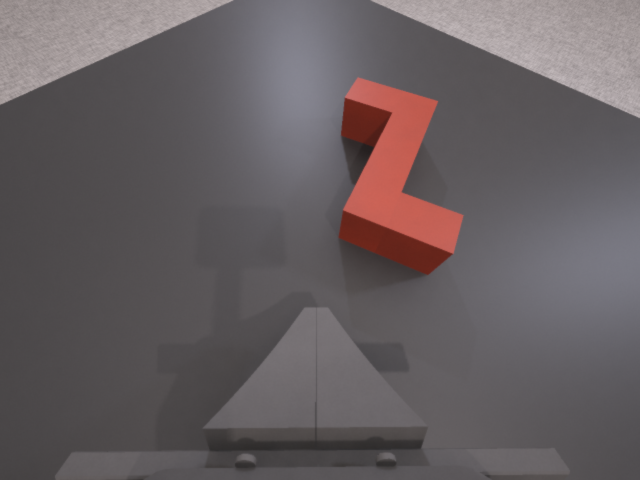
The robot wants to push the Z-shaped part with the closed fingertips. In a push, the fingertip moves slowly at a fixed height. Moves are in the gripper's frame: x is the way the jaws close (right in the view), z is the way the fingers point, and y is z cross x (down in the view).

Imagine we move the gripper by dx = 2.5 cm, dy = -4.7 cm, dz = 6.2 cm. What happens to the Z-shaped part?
It slides, and turns clockwise by about 5° (seen from above).

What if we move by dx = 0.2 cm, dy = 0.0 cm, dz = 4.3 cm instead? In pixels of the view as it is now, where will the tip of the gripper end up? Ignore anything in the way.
(319, 267)

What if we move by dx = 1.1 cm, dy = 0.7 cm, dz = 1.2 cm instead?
(337, 308)

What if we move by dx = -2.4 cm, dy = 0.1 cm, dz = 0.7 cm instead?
(267, 306)

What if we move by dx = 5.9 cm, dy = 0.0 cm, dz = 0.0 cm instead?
(438, 314)

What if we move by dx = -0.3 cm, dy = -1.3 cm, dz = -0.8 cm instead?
(309, 304)

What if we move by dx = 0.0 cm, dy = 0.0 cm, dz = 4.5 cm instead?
(316, 264)
